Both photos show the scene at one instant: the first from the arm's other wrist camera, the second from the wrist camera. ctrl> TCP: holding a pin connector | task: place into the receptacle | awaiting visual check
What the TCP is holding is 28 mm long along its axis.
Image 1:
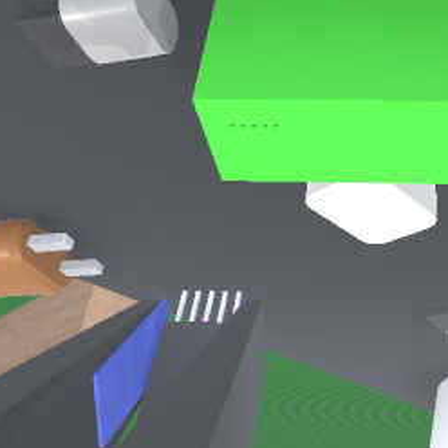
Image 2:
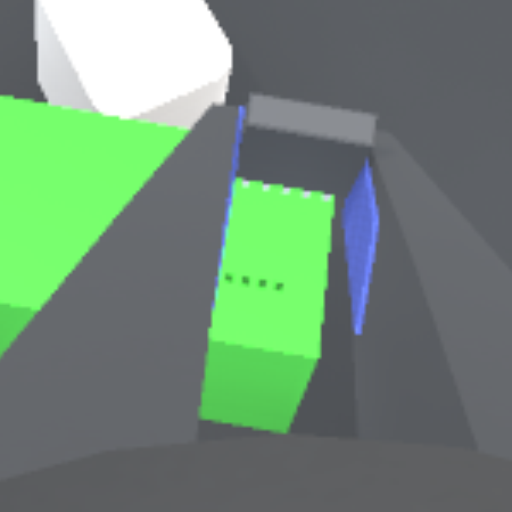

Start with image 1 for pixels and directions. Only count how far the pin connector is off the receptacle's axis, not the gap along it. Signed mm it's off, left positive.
2.7 mm
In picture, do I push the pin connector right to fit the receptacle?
Yes
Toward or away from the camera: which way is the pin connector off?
Toward the camera
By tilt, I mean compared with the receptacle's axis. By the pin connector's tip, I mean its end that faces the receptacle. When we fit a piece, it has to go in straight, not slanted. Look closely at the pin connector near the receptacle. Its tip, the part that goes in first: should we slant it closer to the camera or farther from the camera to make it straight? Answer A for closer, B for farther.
A
